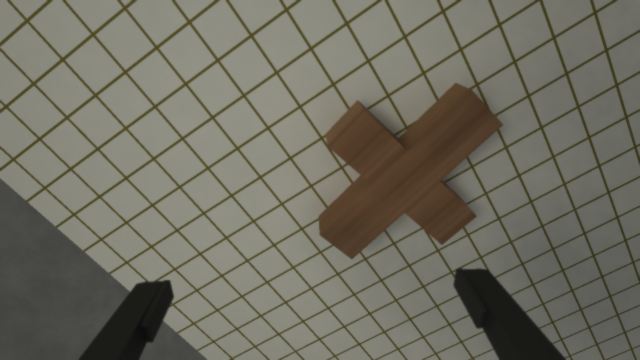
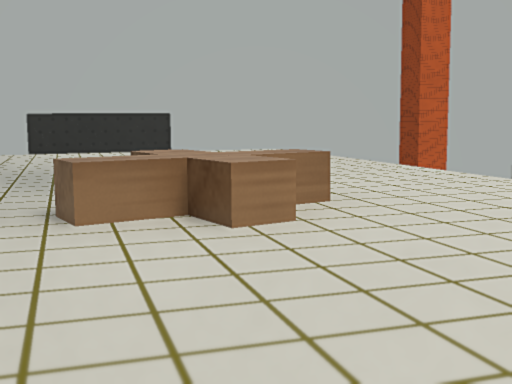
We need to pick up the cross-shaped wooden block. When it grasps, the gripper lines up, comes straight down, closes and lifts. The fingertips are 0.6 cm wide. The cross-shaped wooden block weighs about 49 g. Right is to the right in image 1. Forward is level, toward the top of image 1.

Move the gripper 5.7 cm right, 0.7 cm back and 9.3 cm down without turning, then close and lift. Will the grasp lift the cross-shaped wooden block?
Yes.
